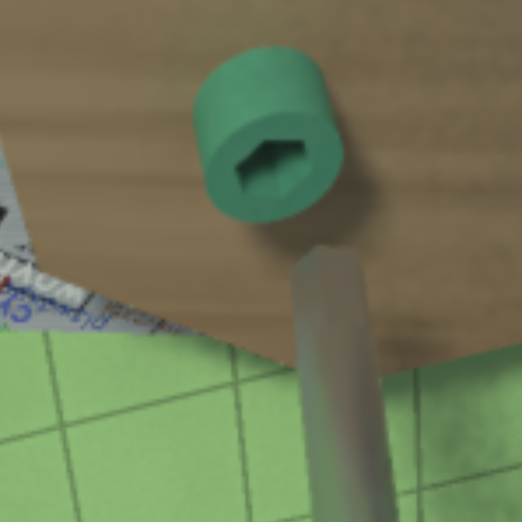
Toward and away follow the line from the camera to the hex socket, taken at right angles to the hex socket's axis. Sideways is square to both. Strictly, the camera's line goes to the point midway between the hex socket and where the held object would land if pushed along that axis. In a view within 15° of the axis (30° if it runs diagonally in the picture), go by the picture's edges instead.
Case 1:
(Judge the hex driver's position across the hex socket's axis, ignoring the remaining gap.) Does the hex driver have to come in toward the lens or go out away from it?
in

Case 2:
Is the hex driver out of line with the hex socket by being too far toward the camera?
No

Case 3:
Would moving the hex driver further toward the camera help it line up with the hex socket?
Yes

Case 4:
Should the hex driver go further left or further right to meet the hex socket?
left

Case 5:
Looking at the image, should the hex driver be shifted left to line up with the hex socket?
Yes

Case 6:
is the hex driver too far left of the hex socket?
no

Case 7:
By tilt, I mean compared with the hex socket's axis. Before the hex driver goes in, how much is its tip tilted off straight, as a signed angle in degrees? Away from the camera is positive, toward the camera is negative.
+3°

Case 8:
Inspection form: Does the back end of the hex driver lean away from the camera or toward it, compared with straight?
The back end leans 3° toward the camera.

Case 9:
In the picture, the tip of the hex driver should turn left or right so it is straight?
left
